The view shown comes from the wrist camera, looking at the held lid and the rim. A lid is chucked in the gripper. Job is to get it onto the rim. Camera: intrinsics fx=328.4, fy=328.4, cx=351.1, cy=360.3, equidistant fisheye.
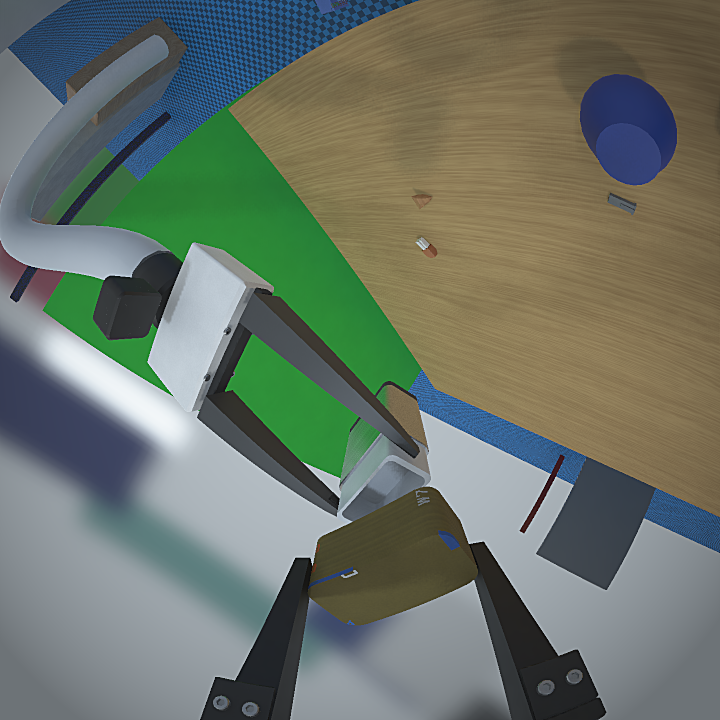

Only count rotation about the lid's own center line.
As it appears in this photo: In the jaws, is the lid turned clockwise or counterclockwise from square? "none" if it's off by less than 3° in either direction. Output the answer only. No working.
Counterclockwise
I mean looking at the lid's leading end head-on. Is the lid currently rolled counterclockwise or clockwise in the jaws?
Clockwise
